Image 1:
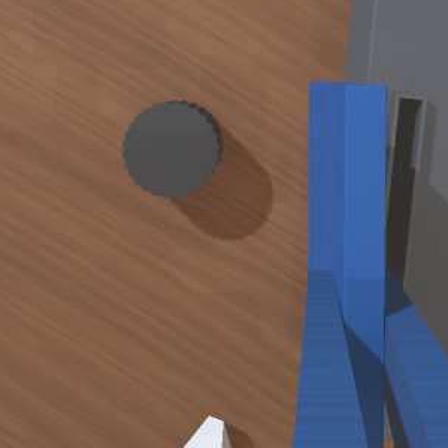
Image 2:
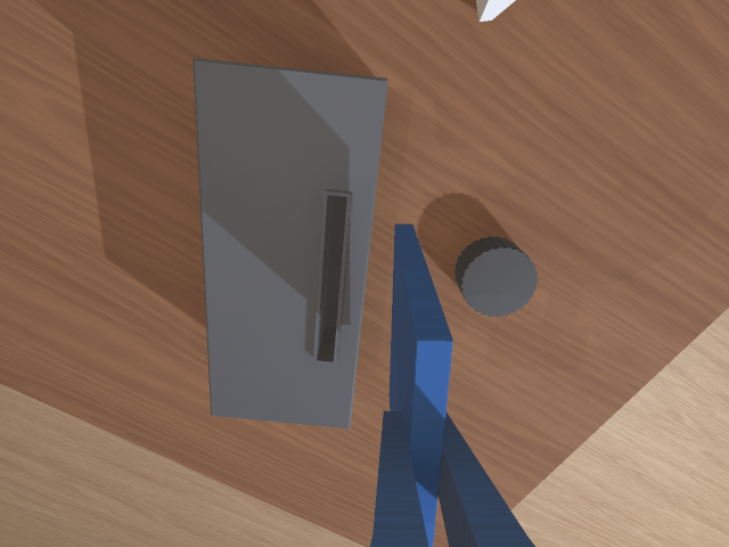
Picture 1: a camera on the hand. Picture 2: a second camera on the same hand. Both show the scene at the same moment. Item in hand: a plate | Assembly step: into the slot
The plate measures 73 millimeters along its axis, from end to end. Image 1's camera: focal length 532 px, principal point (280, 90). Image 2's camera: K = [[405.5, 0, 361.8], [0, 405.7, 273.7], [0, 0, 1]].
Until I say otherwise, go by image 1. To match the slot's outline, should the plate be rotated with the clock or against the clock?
with

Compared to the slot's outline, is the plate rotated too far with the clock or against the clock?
against

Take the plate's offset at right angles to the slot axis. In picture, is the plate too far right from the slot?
No

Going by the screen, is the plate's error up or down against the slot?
The error is up on the screen.

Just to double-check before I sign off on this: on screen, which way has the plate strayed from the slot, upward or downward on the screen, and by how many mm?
Upward, 5.9 mm
